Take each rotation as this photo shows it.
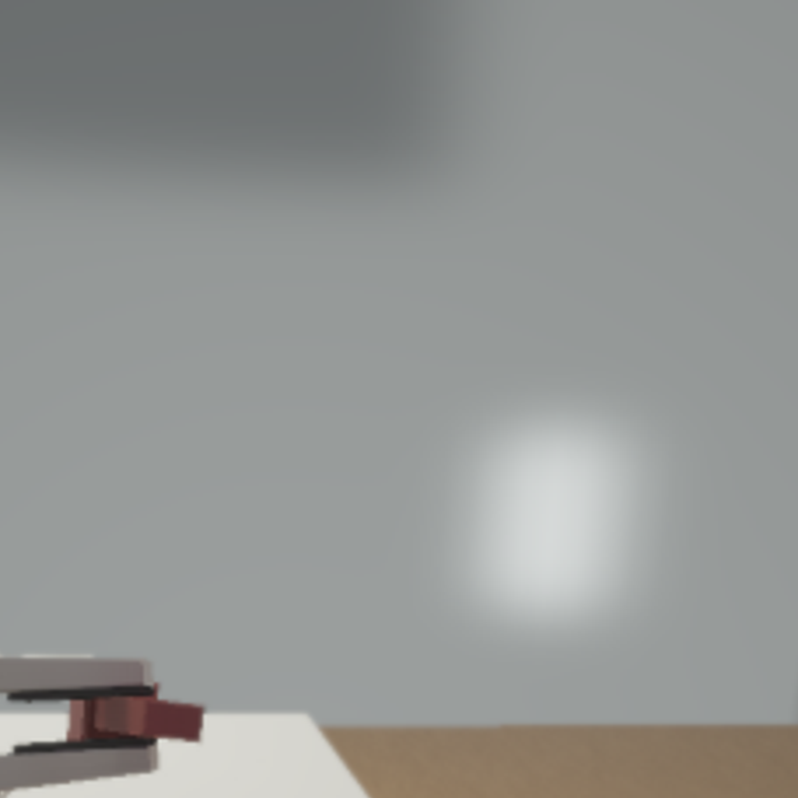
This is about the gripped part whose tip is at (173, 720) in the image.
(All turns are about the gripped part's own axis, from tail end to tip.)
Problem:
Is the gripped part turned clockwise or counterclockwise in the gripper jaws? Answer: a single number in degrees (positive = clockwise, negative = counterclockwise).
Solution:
10
